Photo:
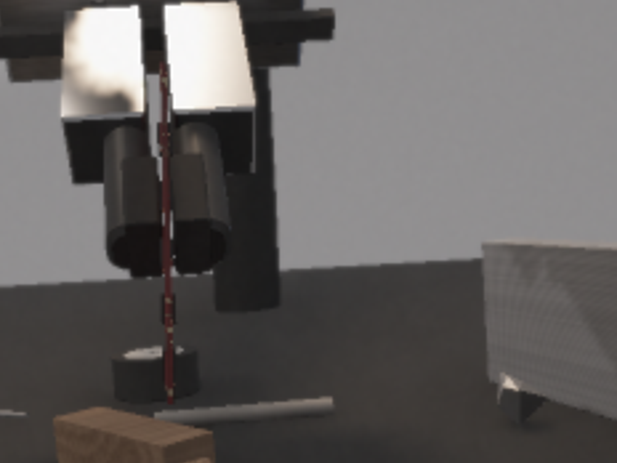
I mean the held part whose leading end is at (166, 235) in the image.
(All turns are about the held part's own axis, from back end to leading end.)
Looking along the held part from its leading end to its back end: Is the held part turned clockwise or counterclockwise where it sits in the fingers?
clockwise

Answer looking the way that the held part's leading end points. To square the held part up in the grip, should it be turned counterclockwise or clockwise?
clockwise
